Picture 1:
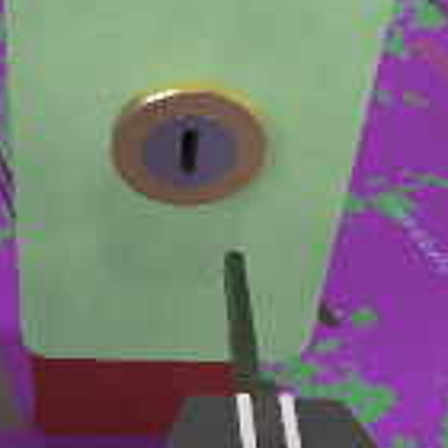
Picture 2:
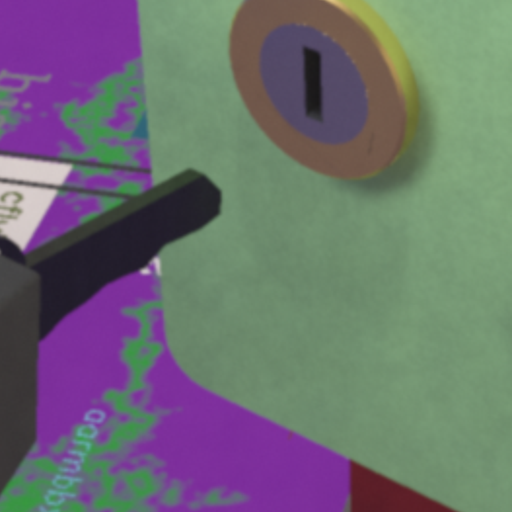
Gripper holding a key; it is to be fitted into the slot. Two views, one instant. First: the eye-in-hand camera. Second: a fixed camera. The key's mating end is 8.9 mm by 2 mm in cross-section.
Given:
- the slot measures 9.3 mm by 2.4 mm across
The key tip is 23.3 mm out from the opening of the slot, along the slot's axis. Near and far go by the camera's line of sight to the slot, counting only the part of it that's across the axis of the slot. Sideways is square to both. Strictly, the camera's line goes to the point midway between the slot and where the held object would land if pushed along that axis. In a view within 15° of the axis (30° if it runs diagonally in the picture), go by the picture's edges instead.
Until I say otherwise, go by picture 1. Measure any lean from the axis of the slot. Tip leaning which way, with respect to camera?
Away from the camera.
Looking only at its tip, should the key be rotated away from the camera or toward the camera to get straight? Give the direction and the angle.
Toward the camera, 9°
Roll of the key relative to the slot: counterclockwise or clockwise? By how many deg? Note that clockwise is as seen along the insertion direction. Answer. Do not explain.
0°
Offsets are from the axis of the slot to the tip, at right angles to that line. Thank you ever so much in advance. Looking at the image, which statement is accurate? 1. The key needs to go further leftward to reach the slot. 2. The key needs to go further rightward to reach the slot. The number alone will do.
1
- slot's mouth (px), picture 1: (189, 152)
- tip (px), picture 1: (230, 264)
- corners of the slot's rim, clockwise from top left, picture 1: (183, 129), (199, 129), (194, 174), (179, 174)
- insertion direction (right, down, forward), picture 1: [0.01, -0.69, 0.72]
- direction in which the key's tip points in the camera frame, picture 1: [0.02, -0.57, 0.82]
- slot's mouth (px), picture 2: (313, 84)
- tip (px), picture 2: (213, 199)
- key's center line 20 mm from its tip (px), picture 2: (81, 271)
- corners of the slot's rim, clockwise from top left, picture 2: (303, 45), (320, 51), (323, 122), (305, 116)
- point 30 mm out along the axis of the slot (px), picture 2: (138, 219)
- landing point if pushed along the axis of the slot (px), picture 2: (346, 94)
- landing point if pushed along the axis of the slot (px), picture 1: (219, 151)
